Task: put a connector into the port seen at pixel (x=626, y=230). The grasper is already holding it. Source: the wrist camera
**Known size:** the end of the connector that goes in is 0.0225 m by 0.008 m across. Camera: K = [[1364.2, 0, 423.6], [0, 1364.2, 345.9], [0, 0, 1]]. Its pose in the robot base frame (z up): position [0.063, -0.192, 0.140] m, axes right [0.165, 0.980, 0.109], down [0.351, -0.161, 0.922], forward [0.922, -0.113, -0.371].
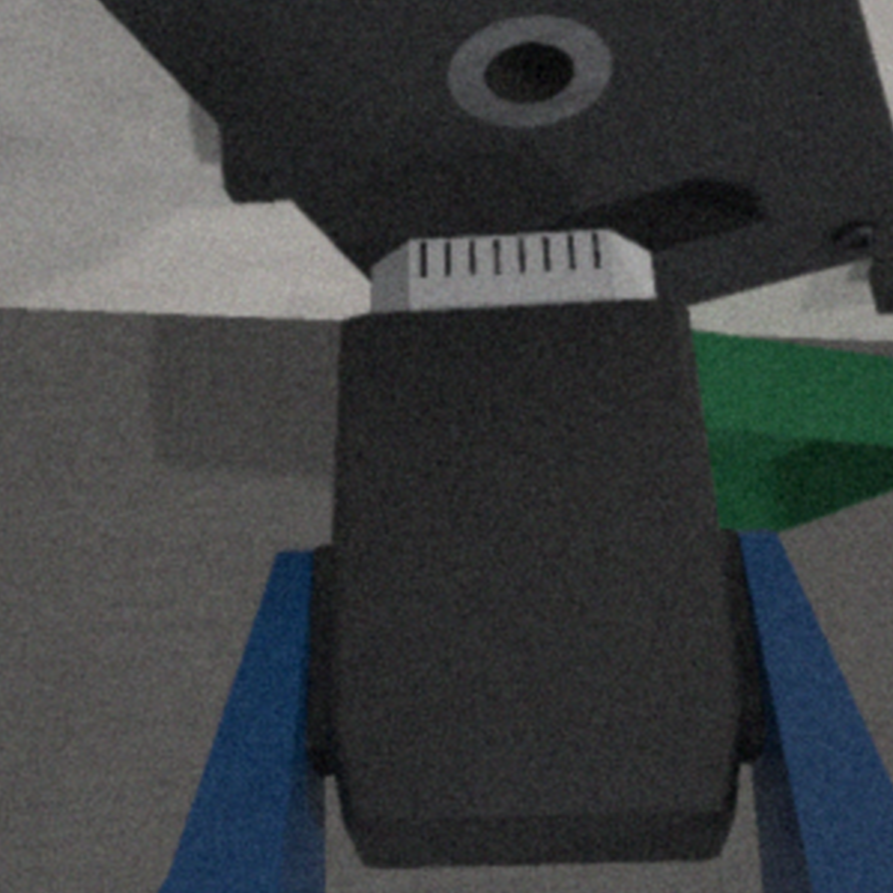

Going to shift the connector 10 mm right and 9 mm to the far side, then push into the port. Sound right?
No. Swing the connector's tail end 4° to the far side, pivoting on its tip. Roll it 21° counterclockwise, as seen from its tail end. Then make that move, and slide it straight in.
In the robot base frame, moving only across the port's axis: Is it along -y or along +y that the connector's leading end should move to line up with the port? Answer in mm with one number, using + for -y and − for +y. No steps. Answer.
-10
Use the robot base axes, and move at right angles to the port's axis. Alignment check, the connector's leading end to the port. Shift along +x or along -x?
+x
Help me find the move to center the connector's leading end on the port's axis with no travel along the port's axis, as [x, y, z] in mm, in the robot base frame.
[9.3, 9.9, 1.9]
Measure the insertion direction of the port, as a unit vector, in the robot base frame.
[0.16, 0.04, -0.99]
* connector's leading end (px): (509, 263)
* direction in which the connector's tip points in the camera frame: [0.00, -0.83, 0.56]
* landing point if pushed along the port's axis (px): (503, 182)
